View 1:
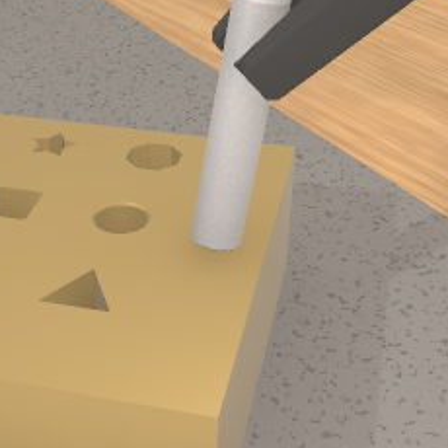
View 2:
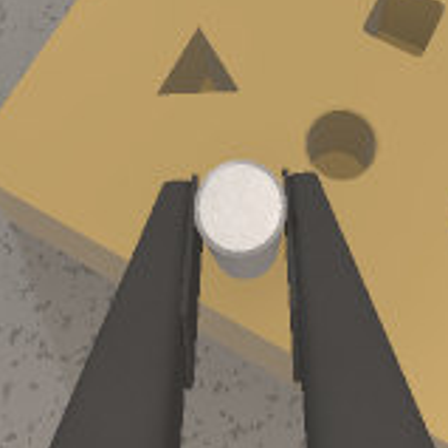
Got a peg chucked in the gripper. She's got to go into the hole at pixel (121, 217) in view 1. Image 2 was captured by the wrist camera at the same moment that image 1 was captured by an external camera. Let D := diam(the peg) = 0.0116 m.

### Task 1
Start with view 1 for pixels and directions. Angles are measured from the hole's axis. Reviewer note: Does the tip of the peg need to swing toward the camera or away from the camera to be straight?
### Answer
The tip needs to swing 4° away from the camera.

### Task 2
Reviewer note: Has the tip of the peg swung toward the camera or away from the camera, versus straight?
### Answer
The tip has swung 4° toward the camera.

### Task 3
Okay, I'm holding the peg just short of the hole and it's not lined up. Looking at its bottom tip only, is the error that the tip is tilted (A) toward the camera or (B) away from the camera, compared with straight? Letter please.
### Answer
A

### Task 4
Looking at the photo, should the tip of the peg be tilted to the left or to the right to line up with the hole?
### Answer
To the right.

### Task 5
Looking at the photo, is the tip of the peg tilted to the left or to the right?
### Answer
To the left.

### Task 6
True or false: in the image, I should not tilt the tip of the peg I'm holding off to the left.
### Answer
True

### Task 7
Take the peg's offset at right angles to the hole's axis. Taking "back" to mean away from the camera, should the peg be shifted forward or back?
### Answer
back

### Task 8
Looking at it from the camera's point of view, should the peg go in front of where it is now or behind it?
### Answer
behind

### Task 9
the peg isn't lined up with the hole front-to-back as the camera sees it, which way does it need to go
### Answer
back, away from the camera

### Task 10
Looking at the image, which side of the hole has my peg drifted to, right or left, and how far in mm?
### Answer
Right, 22.1 mm

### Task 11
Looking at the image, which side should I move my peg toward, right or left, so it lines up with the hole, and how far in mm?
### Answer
Left, 22.1 mm

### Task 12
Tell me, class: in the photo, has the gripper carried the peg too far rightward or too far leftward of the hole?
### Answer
It has carried it too far rightward.
